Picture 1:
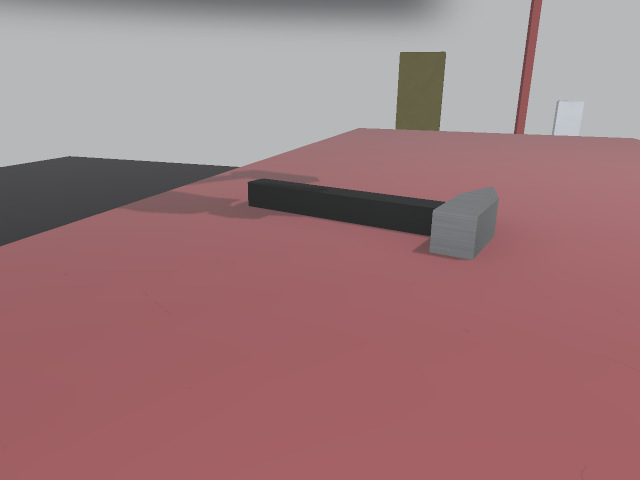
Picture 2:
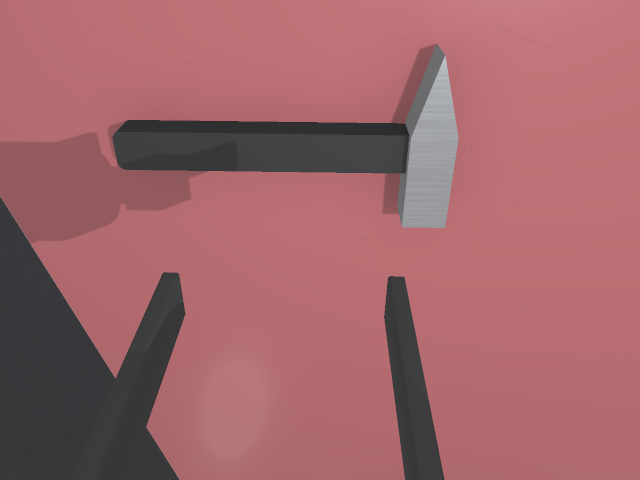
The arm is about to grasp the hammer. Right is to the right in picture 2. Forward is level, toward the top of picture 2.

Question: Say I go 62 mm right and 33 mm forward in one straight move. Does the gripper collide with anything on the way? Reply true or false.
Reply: false
